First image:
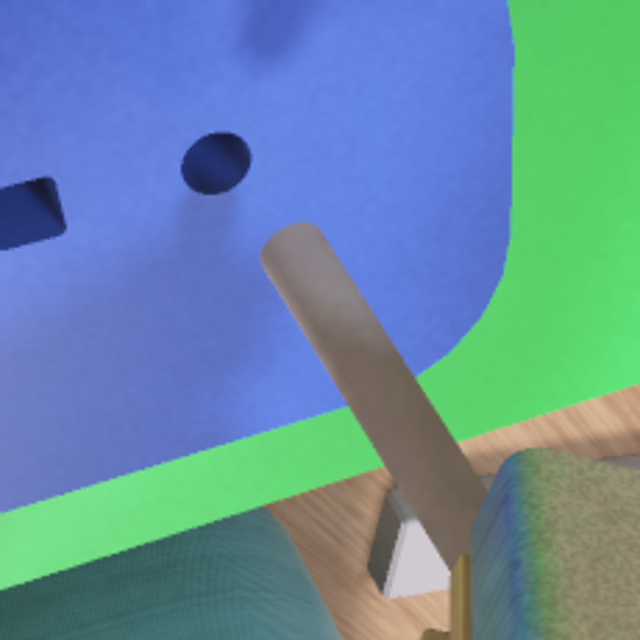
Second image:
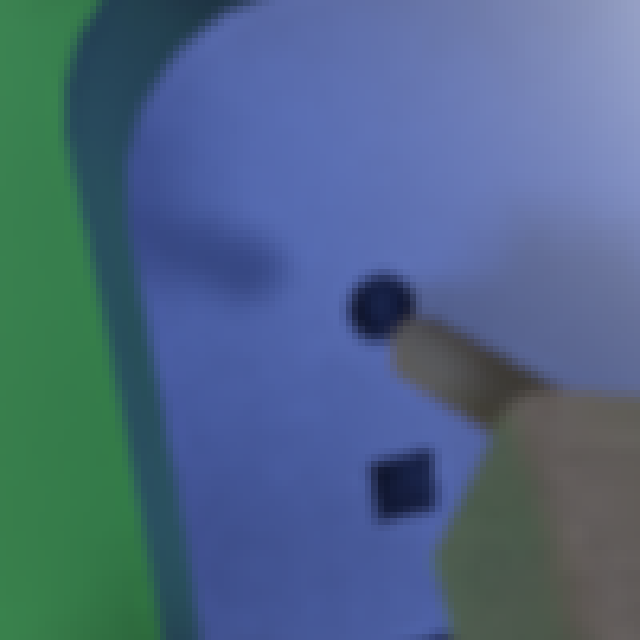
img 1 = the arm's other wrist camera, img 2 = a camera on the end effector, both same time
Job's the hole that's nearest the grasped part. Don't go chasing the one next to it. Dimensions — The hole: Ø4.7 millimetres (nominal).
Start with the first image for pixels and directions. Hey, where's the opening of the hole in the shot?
[216, 163]
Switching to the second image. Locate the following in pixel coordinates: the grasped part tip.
[421, 350]
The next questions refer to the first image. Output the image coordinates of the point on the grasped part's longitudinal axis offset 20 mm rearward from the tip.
[444, 492]
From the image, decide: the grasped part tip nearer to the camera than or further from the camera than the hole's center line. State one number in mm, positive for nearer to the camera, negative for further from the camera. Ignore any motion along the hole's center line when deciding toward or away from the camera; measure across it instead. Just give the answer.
0.4
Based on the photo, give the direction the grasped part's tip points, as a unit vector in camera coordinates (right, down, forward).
[-0.49, -0.78, 0.39]
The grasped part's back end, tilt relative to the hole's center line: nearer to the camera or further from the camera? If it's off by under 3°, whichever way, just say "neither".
further
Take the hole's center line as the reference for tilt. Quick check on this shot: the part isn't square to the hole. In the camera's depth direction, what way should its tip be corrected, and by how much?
Away from the camera, 8°
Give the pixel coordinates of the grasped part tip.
[292, 249]
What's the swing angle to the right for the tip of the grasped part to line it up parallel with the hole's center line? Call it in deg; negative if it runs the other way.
2
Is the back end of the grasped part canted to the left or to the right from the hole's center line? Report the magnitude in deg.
right, 2°
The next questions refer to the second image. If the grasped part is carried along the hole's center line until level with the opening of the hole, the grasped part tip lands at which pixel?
[366, 293]
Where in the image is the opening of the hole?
[381, 307]
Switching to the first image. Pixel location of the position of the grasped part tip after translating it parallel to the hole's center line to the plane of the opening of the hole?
[233, 148]
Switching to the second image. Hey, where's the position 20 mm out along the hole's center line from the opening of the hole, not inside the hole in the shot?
[493, 426]
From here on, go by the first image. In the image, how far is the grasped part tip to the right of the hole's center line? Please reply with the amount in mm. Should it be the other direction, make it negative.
1.4
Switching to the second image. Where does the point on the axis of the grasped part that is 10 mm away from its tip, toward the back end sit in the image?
[499, 396]
